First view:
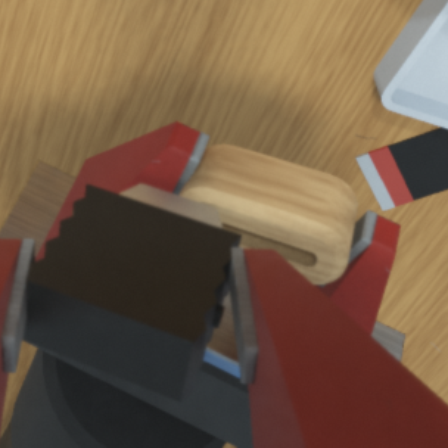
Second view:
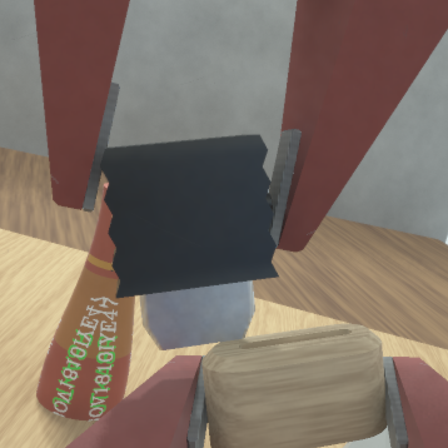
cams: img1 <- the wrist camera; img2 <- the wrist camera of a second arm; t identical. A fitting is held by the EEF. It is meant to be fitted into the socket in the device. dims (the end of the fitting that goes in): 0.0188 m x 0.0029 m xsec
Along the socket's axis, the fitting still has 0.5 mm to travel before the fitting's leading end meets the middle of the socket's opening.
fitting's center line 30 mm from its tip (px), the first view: [113, 322]
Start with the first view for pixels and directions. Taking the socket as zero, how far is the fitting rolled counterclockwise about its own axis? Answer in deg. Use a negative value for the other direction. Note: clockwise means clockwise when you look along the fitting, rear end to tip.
0
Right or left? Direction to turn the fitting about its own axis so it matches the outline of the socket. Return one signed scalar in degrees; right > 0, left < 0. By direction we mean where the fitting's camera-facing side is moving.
0
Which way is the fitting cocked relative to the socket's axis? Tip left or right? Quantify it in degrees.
0°
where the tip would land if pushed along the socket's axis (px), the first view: [177, 198]
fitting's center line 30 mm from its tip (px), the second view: [183, 163]
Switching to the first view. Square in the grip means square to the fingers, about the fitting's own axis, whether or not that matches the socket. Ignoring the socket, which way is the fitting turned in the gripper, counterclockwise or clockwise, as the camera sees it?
It's turned clockwise in the gripper.
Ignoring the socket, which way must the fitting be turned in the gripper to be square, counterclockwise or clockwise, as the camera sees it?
It must be turned counterclockwise in the gripper.
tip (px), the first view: [176, 200]
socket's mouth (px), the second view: [295, 338]
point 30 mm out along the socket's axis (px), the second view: [280, 158]
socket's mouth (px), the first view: [260, 243]
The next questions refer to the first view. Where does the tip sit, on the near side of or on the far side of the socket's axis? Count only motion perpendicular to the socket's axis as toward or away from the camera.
near side
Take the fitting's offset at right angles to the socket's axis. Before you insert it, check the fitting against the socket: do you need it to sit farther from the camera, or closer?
Farther
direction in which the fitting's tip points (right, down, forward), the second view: [0.09, 0.99, 0.12]
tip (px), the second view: [202, 342]
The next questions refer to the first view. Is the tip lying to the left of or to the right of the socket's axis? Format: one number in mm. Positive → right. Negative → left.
-15.5
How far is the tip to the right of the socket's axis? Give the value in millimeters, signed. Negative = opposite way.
-15.5
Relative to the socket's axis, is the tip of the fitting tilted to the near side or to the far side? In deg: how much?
0°
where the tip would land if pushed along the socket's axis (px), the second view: [202, 345]
